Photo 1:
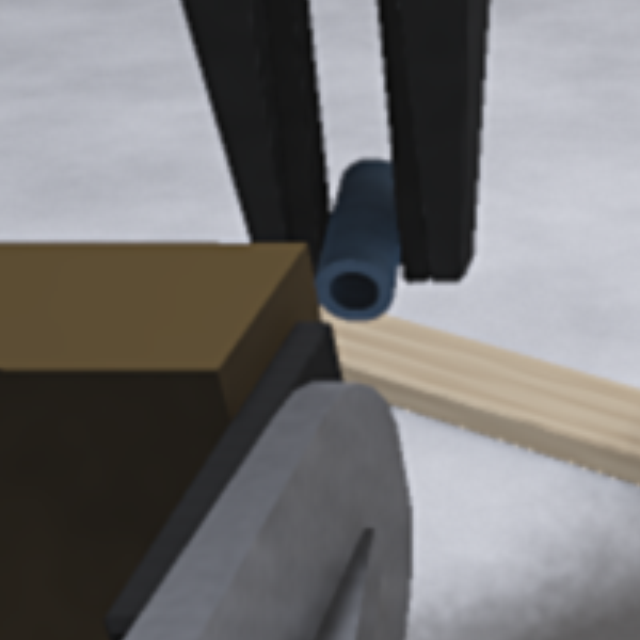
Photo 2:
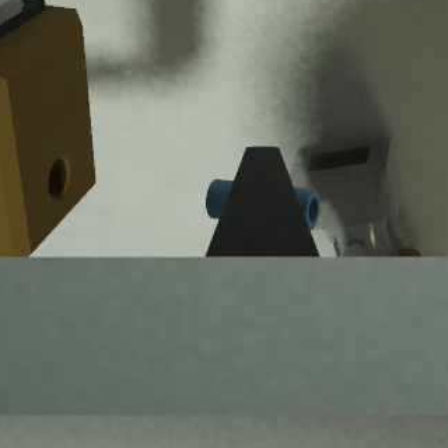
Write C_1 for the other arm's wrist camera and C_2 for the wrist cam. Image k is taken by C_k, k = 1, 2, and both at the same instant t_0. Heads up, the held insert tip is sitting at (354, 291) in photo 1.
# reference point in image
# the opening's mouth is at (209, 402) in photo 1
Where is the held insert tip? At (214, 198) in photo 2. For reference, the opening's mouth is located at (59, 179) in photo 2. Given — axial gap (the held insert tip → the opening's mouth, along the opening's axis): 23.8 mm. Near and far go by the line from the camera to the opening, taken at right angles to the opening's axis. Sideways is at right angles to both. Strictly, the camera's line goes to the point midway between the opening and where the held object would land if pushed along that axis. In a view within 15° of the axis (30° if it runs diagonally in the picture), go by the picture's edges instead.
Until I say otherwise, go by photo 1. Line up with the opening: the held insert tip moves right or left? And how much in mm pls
Left, 4.2 mm

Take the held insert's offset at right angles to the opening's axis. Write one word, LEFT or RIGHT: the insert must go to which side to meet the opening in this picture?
LEFT

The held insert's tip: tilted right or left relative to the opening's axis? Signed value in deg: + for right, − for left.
11

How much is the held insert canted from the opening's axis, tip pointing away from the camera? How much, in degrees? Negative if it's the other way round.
1

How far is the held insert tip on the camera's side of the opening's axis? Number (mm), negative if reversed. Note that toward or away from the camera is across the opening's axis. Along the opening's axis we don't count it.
-2.8
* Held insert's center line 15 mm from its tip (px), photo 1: (374, 193)
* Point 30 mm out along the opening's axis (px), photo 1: (345, 204)
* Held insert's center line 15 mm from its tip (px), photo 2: (305, 209)
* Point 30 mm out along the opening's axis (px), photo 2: (245, 211)
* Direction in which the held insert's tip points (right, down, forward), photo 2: [-0.92, -0.11, 0.38]
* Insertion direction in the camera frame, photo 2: [-0.96, -0.17, 0.21]
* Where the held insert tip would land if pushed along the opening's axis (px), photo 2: (74, 174)
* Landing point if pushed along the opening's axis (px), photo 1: (251, 463)

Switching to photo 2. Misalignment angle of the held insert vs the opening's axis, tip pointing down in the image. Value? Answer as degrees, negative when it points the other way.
3

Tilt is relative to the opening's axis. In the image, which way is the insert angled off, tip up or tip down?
Tip down

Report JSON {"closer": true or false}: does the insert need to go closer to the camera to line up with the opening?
{"closer": true}
